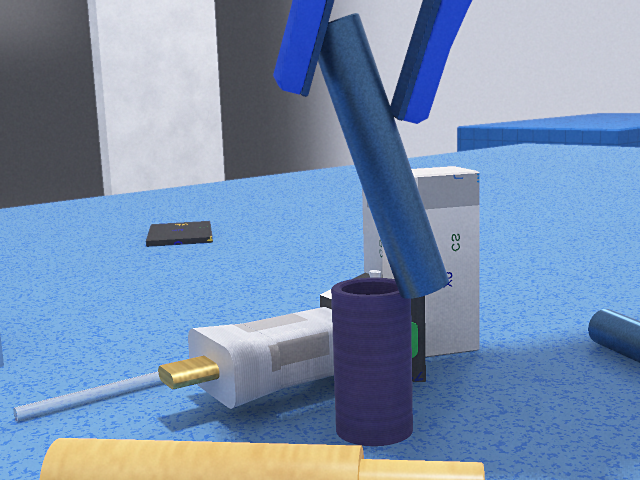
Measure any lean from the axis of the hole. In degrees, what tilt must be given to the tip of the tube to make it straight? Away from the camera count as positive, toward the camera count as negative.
-3°

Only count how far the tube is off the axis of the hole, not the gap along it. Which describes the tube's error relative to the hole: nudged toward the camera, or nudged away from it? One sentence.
It's nudged toward the camera.

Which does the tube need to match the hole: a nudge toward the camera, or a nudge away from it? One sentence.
It needs a nudge away from the camera.

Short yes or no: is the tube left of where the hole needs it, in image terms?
No

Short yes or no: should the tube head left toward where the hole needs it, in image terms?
Yes

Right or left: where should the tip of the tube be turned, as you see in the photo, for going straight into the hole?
left

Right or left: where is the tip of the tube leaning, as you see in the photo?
right

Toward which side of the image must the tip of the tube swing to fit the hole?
Left
